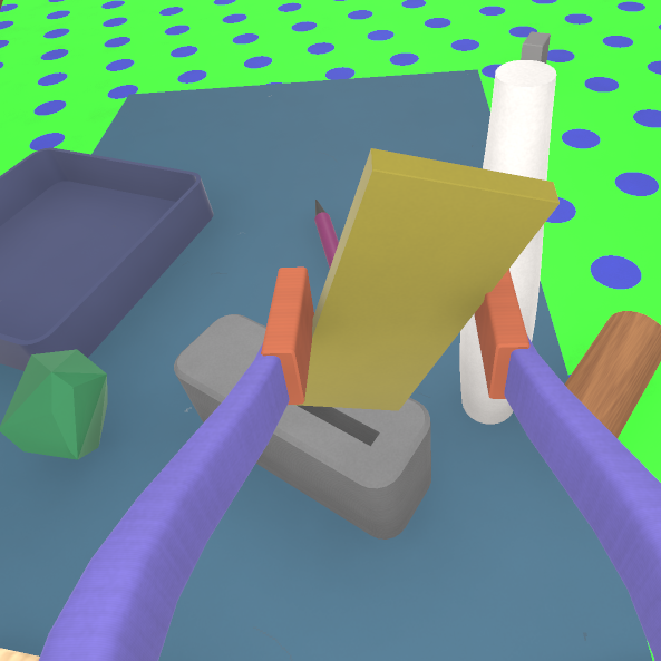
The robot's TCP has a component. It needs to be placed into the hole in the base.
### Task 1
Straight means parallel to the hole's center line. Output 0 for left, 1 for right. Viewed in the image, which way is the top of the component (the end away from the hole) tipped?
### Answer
1
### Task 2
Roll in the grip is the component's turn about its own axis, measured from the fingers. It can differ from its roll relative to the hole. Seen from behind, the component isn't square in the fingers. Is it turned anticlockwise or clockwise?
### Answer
anticlockwise
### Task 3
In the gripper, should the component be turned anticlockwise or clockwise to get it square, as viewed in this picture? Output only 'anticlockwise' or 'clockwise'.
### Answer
clockwise
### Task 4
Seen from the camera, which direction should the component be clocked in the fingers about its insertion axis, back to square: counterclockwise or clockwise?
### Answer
clockwise
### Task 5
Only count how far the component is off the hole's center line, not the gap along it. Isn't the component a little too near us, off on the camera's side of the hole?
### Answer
Yes
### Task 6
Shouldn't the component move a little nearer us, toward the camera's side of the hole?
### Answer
No
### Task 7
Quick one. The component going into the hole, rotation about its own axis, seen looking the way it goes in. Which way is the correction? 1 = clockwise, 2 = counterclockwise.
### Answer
1
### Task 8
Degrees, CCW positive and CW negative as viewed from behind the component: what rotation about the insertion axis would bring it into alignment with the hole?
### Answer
-37°
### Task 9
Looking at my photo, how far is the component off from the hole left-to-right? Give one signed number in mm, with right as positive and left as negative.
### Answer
+5.1 mm
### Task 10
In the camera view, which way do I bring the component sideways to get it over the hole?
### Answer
To the left
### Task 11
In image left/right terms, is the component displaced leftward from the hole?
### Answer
No
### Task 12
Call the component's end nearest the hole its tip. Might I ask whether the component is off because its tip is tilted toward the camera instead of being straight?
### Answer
No
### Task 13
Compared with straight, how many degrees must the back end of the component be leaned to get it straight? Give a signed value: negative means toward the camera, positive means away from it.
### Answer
+14°
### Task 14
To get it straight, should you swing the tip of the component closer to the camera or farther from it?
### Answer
closer
